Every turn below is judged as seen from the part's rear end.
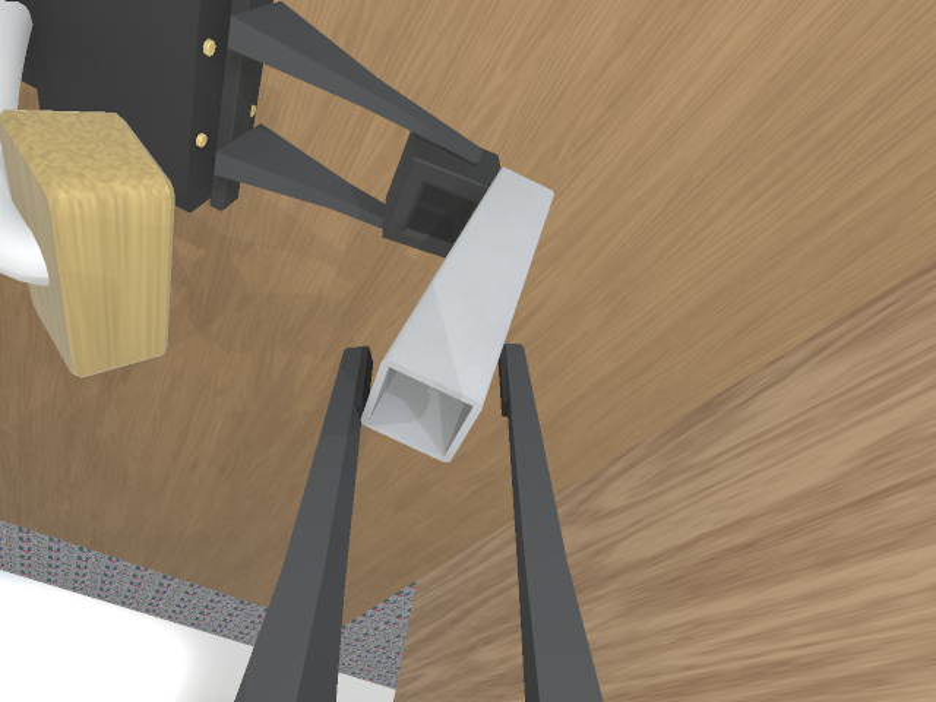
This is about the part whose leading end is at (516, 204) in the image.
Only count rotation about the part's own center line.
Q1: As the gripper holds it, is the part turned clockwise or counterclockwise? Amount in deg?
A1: Clockwise, 22 degrees
